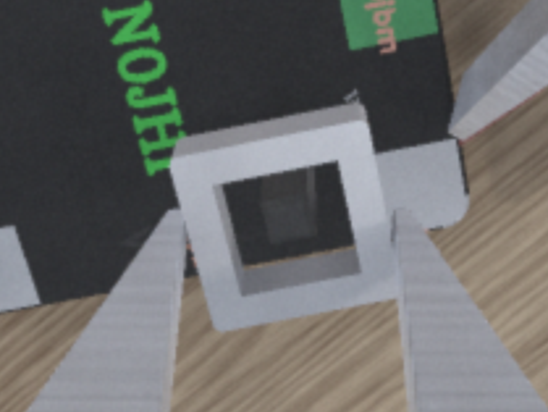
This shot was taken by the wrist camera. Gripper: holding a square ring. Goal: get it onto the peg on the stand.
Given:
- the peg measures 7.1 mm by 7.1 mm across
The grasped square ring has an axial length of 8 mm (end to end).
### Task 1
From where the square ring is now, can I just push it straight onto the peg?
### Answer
Yes. It's lined up and straight, so push it straight on.

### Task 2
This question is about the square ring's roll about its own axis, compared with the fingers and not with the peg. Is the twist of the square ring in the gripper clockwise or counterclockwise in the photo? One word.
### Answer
counterclockwise

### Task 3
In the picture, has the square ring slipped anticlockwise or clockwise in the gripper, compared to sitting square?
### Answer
anticlockwise
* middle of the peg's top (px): [288, 221]
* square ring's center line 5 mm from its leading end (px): [288, 220]
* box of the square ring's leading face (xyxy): [173, 100, 396, 305]
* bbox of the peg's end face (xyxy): [268, 202, 308, 240]
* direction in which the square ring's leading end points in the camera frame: [-0.03, -0.36, 0.93]

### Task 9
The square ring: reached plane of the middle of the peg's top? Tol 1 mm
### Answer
yes
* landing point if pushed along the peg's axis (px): [288, 205]
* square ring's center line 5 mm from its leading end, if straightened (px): [288, 220]
